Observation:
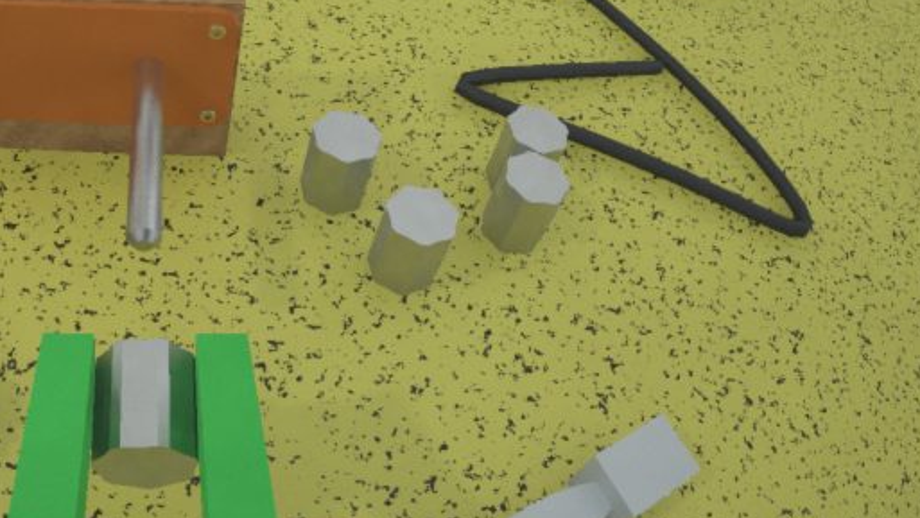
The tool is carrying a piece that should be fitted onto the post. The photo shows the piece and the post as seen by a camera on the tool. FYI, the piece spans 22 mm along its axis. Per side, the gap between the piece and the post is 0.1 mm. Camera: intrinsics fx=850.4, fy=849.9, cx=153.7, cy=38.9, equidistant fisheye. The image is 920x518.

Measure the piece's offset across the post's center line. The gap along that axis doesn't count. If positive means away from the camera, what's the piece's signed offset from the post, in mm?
+1 mm
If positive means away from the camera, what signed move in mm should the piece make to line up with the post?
-1 mm
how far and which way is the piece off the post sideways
1 mm right
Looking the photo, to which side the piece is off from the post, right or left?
Right
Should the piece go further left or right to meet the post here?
left
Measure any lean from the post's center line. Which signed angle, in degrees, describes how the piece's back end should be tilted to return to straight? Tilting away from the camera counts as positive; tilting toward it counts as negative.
+4°
